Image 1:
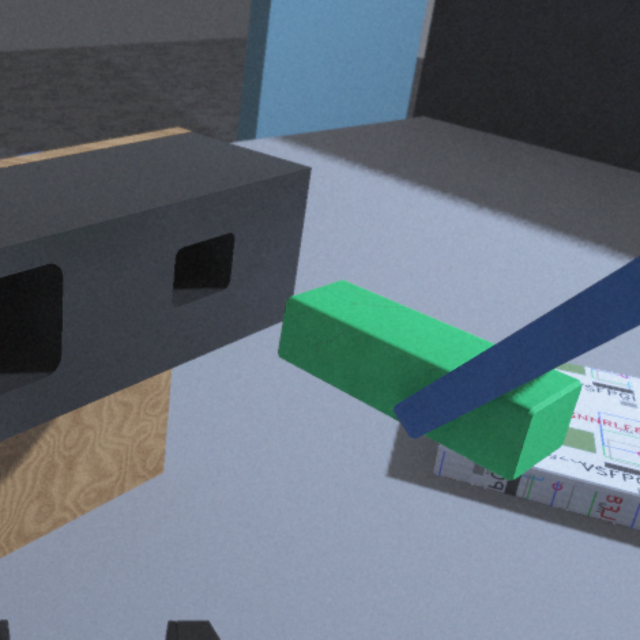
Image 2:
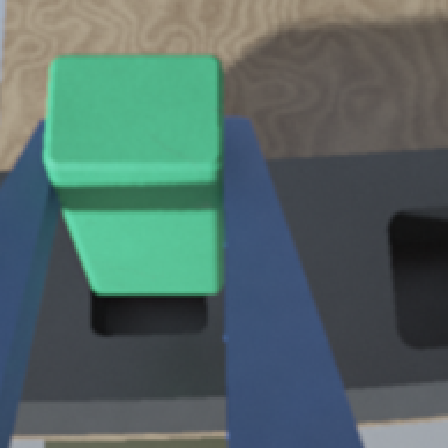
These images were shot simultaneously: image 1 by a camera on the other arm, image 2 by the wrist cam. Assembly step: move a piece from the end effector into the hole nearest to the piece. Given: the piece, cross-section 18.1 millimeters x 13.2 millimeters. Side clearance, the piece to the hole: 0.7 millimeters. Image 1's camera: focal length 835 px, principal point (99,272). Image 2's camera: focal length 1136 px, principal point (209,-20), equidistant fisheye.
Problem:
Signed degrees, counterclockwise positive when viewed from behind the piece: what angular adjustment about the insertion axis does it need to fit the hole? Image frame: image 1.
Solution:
+2

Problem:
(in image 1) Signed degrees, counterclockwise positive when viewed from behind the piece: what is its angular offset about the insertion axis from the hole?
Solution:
-2

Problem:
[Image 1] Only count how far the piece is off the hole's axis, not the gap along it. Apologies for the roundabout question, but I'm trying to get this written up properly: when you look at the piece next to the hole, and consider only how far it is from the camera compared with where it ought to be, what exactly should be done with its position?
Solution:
Move it farther from the camera

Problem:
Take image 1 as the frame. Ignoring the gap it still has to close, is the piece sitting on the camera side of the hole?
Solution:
Yes
